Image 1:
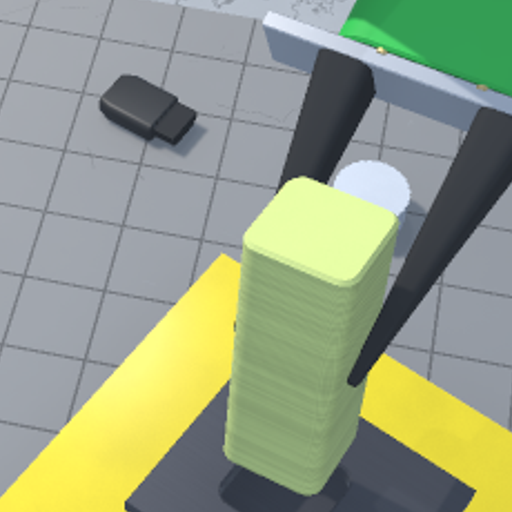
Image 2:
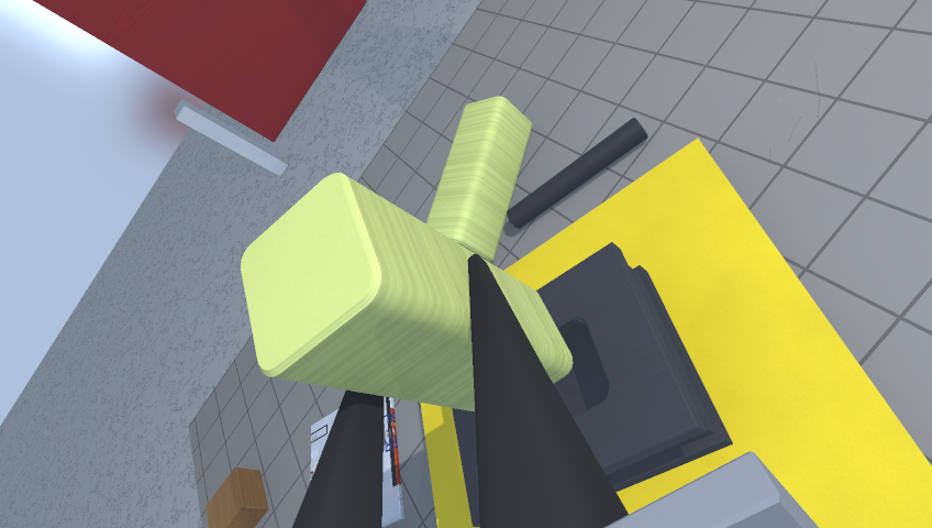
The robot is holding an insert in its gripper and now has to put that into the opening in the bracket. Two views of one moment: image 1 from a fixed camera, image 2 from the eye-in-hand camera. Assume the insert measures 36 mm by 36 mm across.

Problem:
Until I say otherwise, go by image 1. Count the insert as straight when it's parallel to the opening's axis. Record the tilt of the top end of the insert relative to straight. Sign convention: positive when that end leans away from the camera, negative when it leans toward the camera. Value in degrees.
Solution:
11°
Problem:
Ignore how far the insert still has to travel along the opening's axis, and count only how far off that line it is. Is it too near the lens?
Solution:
No
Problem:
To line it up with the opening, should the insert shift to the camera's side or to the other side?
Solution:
the camera's side
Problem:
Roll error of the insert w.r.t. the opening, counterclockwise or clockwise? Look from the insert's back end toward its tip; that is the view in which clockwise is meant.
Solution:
Counterclockwise
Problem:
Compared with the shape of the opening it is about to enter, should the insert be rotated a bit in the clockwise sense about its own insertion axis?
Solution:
Yes
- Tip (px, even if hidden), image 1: [290, 443]
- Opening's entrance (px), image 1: [286, 484]
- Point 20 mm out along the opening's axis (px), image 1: [291, 459]
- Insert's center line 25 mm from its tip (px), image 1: [297, 394]
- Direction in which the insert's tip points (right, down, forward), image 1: [-0.04, 0.66, 0.75]
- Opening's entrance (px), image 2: [557, 373]
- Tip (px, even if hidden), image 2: [514, 350]
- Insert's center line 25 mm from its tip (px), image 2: [478, 336]
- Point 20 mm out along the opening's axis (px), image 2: [527, 360]
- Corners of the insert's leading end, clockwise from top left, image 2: [461, 336], [532, 287], [575, 366], [496, 417]
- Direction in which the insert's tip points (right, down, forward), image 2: [0.53, 0.31, 0.79]
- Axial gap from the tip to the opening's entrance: 30.0 mm
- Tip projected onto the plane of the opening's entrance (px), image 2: [560, 371]
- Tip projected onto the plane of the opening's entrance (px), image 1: [282, 482]
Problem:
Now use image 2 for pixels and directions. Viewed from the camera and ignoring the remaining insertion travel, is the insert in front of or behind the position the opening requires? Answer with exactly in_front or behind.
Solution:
in_front
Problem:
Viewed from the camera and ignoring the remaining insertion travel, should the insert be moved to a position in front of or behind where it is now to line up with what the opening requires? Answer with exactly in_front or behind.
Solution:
behind
